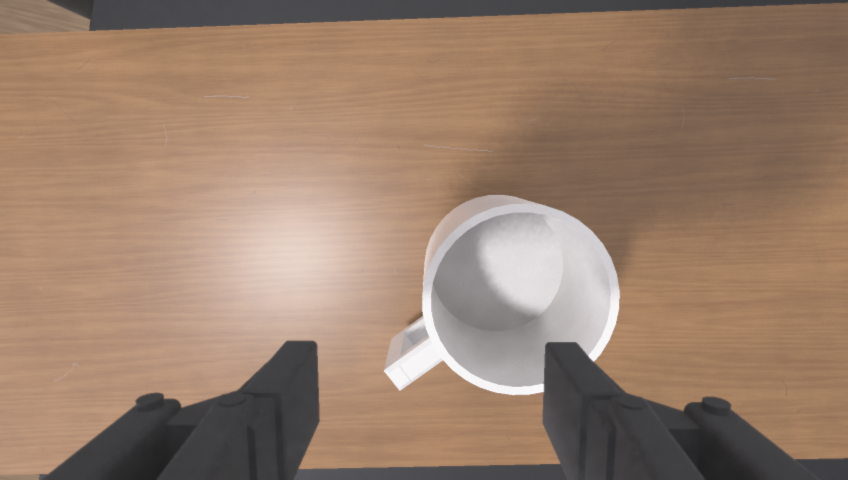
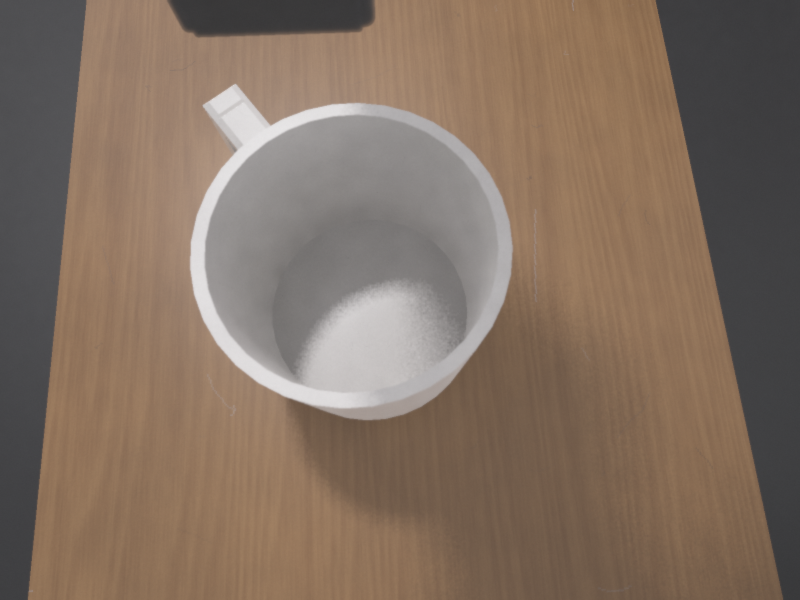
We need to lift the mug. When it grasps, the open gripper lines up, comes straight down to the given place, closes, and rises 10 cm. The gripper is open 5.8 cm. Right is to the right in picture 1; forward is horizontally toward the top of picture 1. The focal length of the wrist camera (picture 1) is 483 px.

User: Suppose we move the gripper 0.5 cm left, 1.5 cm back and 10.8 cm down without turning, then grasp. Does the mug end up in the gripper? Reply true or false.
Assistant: true
